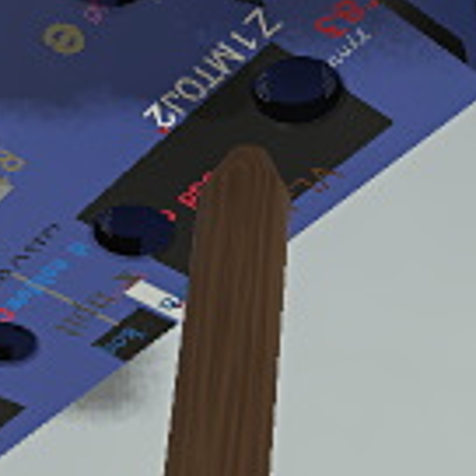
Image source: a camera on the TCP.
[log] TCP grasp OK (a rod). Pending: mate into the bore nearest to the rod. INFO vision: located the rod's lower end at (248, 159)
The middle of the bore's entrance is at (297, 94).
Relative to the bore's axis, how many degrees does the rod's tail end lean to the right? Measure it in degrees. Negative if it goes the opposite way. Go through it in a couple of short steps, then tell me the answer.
Tip at (248, 159)
30 mm back along its center line: (225, 392)
If it were straight, that would be at (260, 391)
The difference has a component of 35.3 px to the left
At about 10.56 px/mm, that's 35.3 / 10.56 = 3.3 mm
Its tail end leans asin(3.3 / 30) = 6° that way, so its tip points to the right
Answer: -6
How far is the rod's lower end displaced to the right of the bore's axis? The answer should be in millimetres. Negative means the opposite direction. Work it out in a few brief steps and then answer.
Tip at (248, 159), bore at (297, 94)
Gap along the axis ≈ 8.9 mm
Pushed straight in, it lands at (245, 100)
Its miss has a component of 52.4 px to the left
Scale that way ≈ 9.12 px/mm
Offset = 52.4 / 9.12 = 5.7 mm
Answer: -5.7
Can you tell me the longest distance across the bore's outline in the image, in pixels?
91
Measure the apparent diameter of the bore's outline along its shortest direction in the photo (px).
67
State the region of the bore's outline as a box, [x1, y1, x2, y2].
[252, 59, 342, 127]
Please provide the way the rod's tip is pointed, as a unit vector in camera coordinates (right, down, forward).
[0.11, -0.84, 0.54]
